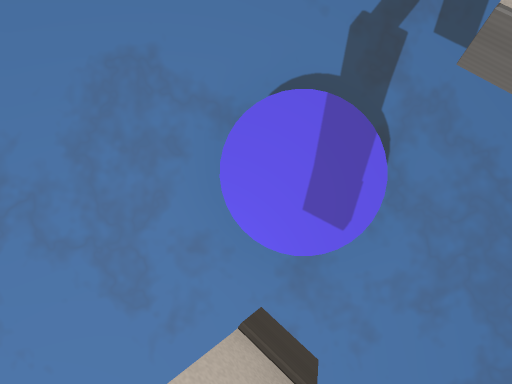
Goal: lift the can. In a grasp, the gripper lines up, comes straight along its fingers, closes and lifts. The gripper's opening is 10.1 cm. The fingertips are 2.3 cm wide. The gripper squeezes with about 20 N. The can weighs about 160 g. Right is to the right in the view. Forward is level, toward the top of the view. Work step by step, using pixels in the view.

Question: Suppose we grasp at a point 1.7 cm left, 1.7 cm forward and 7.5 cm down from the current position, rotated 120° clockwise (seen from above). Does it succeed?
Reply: Open fingertips: (268, 88) and (335, 259)
Their height above the table: 2.1 cm
Way in: clear.
The fingers overlap it by 1.8 cm from their tips.
Width at the pads: 8.4 cm
Once gripped, the pads press on it head-on.
Weight: about 160 g
Center of mass: (298, 174)
The pads can hold that.
Answer: Yes
